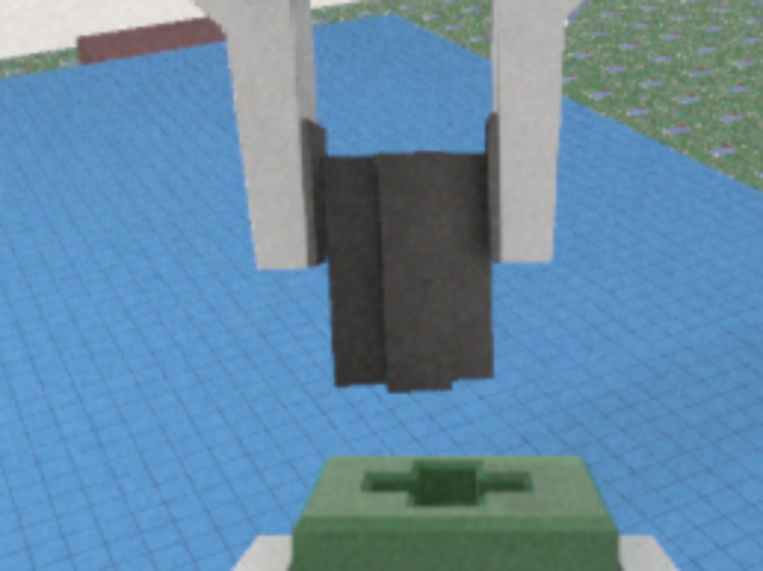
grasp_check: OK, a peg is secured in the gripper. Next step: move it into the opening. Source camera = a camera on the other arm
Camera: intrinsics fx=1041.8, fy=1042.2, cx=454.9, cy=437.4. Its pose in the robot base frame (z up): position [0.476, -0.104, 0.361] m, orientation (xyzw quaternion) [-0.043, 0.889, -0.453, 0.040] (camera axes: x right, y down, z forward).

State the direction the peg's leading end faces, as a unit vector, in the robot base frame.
[-0.04, 0.38, -0.92]
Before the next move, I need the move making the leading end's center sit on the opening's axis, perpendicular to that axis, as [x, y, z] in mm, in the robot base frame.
[-5.3, 1.2, 0.6]
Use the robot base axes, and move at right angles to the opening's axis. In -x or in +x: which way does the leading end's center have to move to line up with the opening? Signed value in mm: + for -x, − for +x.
5.3
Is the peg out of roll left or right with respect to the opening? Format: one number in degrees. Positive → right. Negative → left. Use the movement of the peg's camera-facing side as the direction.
8
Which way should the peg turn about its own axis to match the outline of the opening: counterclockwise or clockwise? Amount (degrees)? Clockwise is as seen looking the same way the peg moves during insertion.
clockwise, 8 degrees
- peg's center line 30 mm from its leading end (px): (404,166)
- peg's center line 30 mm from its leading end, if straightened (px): (410,166)
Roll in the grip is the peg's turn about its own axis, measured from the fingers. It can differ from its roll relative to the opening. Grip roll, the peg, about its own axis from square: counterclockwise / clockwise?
counterclockwise
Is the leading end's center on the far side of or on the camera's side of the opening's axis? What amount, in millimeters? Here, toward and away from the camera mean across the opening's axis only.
far side, 2.1 mm
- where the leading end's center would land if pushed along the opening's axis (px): (413,478)
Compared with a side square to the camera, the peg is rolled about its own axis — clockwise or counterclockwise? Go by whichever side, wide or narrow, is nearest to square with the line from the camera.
counterclockwise
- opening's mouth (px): (447,482)
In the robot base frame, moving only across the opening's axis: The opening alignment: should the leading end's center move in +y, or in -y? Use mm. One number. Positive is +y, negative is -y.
1.2
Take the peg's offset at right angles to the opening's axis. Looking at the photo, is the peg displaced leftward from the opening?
Yes
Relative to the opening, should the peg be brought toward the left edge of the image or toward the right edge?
It should be brought toward the right edge.
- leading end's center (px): (412,378)
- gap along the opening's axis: 15.3 mm
